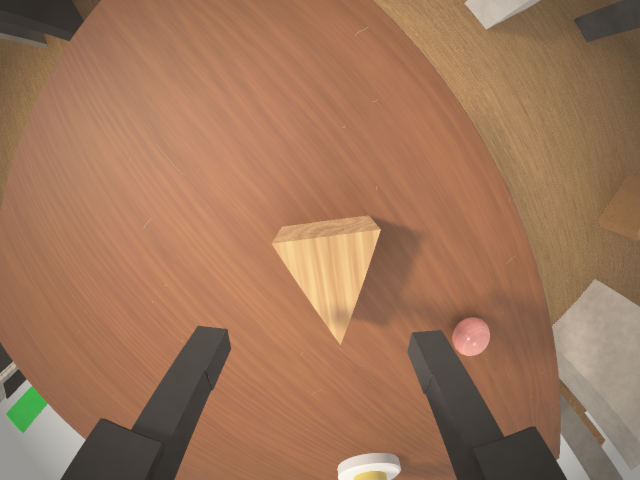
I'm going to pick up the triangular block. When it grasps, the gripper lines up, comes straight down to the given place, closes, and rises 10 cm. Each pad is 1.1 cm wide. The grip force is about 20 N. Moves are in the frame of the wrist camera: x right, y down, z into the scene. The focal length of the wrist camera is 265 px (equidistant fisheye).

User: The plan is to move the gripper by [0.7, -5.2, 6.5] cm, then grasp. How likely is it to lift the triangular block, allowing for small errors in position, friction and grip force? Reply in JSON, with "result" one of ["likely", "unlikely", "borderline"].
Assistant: {"result": "likely"}

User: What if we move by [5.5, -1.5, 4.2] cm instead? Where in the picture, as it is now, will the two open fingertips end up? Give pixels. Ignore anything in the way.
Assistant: [349, 289] and [469, 286]

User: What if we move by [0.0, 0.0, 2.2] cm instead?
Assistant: [243, 323] and [395, 326]

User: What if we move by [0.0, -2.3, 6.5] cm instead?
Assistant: [260, 270] and [378, 272]

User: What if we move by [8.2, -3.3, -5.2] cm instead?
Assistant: [504, 281] and [628, 268]

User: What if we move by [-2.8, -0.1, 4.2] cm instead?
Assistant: [208, 309] and [338, 316]

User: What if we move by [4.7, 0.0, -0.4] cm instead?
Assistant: [341, 346] and [501, 332]

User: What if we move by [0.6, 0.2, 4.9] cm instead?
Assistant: [265, 314] and [392, 316]
